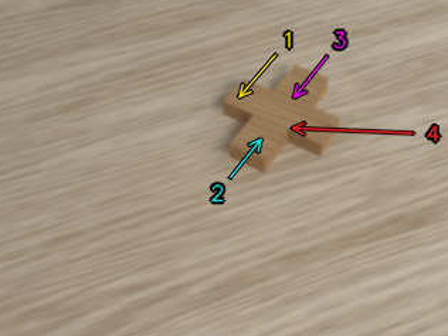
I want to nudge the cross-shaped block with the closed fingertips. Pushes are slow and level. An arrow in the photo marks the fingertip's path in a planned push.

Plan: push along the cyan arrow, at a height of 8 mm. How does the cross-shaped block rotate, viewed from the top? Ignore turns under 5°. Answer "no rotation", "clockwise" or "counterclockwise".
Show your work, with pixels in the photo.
The push goes from [230, 177] to [260, 139].
In the photo, it goes mostly up.
The center of mass is at [280, 116].
The push's line passes through the center of mass.
Pushing up, through the center of mass, slides it with almost no turn.
Answer: no rotation
